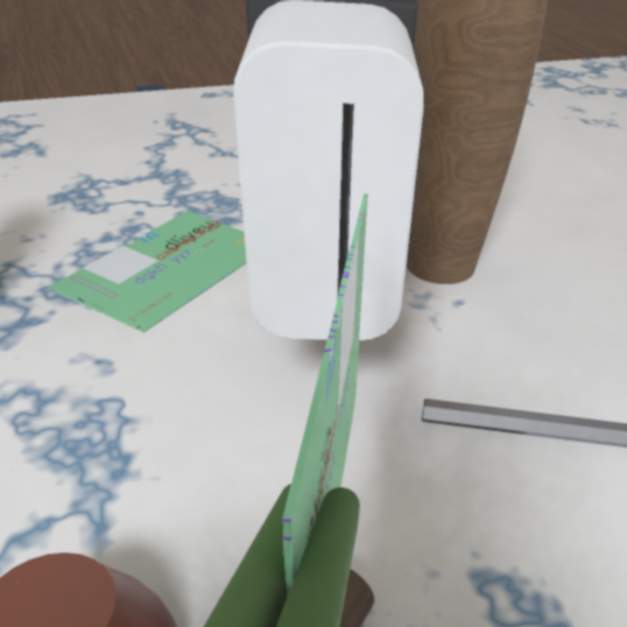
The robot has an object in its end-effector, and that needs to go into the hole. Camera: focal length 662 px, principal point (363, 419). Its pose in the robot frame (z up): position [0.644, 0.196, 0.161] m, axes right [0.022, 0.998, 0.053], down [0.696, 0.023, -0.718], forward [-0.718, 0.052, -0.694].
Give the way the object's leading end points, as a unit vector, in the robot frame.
[-0.99, 0.12, -0.06]
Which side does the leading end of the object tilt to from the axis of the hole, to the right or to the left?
right
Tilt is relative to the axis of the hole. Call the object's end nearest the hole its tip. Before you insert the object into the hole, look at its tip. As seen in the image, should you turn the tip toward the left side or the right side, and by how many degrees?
The left side, 7 degrees
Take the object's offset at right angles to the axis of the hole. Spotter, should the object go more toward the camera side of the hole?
Yes
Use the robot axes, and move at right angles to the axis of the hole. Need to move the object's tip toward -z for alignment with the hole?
no
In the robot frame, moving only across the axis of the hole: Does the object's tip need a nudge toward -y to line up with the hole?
yes
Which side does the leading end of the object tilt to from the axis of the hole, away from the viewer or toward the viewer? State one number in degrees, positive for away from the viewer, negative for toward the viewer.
+4
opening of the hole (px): (344, 220)
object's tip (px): (359, 309)
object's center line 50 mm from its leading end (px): (329, 462)
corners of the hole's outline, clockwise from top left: (342, 103), (354, 104), (345, 313), (336, 312)
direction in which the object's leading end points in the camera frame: [0.10, -0.65, 0.76]
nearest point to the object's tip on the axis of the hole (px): (344, 282)
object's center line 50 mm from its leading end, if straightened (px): (364, 476)
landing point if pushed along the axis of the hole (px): (357, 246)
